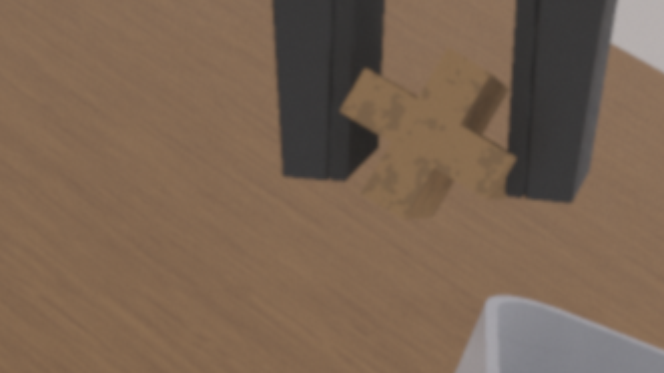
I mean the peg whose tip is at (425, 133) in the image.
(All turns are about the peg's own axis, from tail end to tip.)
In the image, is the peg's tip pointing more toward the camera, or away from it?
toward
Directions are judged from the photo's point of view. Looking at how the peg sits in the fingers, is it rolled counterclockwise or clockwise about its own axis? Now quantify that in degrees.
clockwise, 26°
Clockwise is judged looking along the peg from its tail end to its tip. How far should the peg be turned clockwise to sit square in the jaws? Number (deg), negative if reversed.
26
